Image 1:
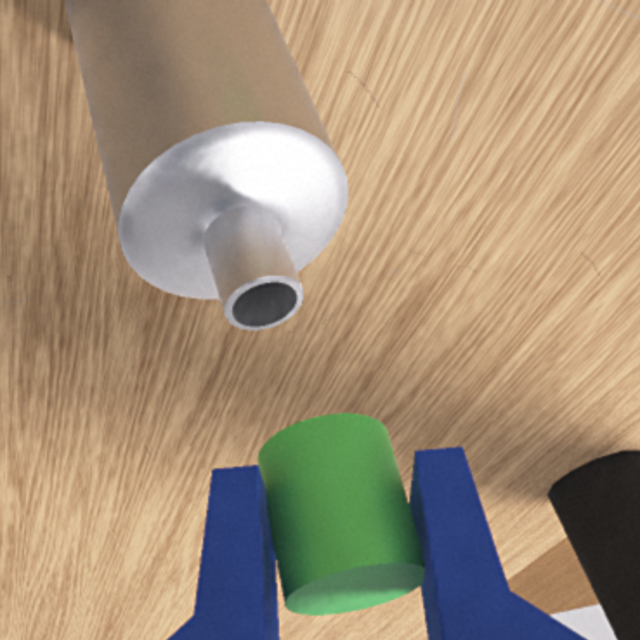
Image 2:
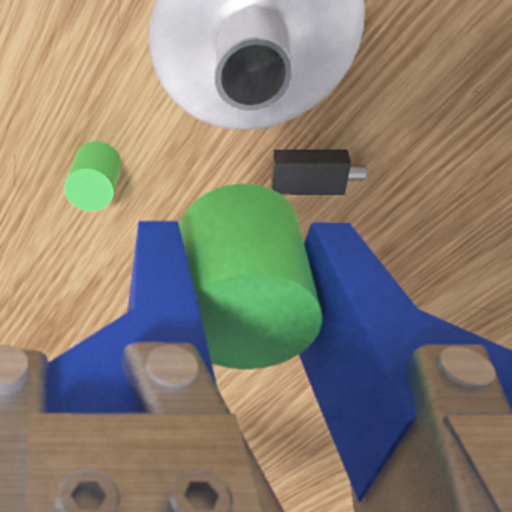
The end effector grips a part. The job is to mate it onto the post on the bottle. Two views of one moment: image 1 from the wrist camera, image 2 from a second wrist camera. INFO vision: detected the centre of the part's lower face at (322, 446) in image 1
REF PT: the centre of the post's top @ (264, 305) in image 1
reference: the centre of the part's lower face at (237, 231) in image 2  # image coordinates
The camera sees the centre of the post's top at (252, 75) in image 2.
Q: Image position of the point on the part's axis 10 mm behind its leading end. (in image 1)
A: (340, 523)
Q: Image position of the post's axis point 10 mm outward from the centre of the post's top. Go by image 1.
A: (282, 358)
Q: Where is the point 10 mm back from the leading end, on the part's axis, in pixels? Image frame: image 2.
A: (243, 279)
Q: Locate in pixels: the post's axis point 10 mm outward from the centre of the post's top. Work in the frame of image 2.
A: (253, 103)
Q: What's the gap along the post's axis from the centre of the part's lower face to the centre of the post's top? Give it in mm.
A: 30.0 mm
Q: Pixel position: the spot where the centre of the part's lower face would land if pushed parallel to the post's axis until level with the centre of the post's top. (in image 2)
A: (238, 128)
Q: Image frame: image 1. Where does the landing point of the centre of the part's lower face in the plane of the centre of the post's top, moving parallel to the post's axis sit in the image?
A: (259, 263)
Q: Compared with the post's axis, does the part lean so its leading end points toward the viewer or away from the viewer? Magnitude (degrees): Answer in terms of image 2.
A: toward, 1°
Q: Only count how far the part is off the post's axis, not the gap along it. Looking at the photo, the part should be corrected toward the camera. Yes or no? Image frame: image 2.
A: Yes
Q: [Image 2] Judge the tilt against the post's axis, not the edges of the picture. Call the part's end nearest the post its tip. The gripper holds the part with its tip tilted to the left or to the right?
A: The tip is tilted to the left.
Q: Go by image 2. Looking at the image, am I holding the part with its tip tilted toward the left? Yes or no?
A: Yes
